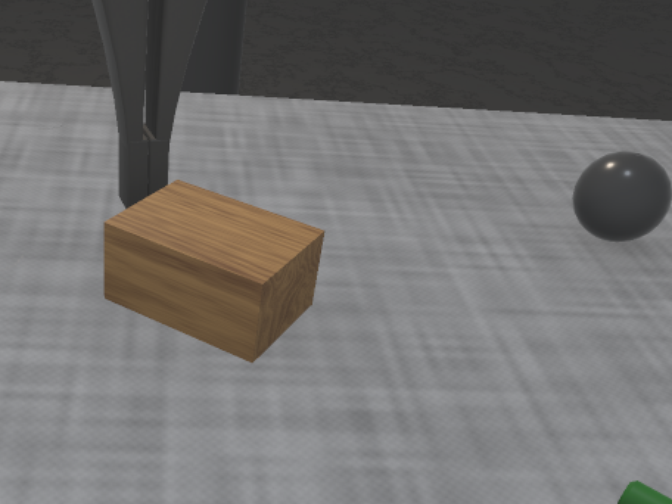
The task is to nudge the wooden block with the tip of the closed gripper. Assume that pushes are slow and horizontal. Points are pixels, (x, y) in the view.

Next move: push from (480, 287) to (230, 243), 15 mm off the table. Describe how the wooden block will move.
It slides, and turns counterclockwise by about 25° (seen from above).
